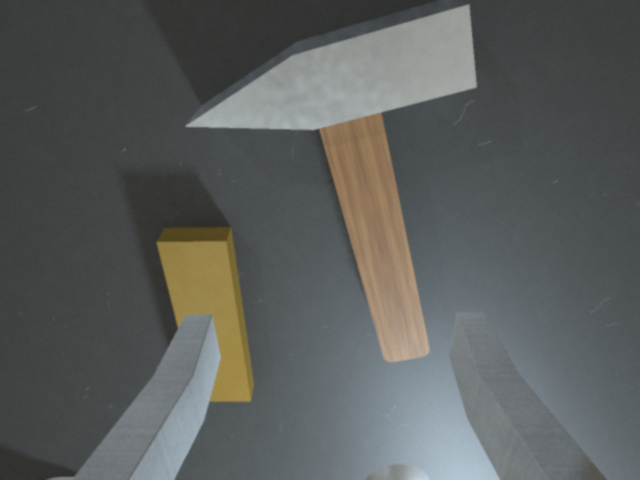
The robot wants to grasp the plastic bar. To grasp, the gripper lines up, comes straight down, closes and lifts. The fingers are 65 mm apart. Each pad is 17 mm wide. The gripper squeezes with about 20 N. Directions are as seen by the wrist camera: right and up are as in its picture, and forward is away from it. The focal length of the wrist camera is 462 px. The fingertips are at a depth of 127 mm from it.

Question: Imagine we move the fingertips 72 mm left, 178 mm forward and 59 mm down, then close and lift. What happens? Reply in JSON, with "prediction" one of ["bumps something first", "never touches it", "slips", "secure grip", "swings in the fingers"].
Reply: {"prediction": "secure grip"}

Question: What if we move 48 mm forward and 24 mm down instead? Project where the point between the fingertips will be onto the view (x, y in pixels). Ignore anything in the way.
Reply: (330, 374)

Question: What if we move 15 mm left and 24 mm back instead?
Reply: (268, 358)

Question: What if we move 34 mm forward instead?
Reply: (330, 315)
